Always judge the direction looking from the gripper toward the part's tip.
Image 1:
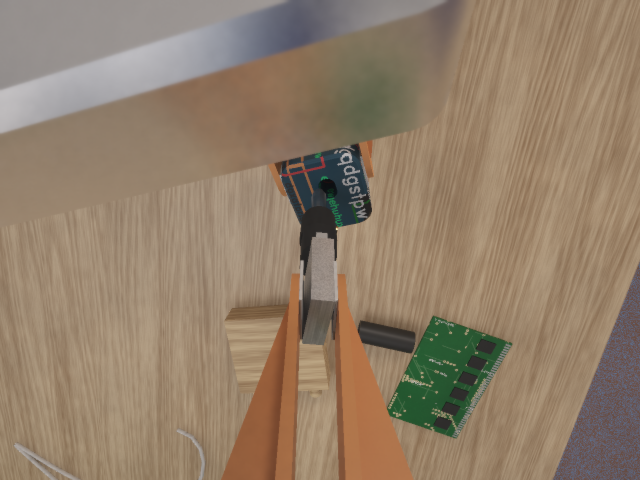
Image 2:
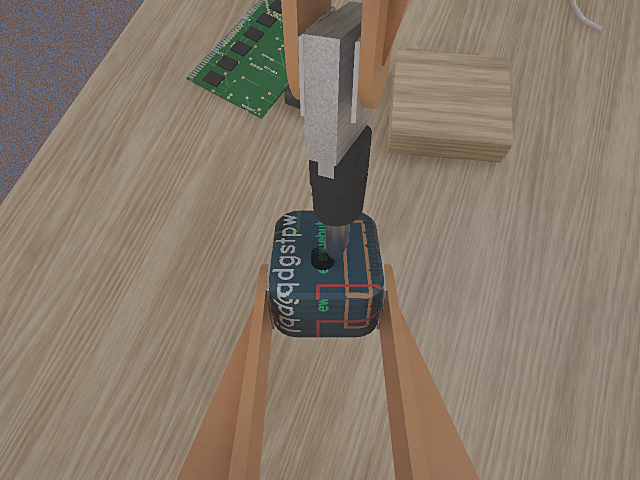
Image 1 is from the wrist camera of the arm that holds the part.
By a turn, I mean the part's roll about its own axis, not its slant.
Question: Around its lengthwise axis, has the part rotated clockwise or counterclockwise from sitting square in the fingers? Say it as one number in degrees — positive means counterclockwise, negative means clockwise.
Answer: -7
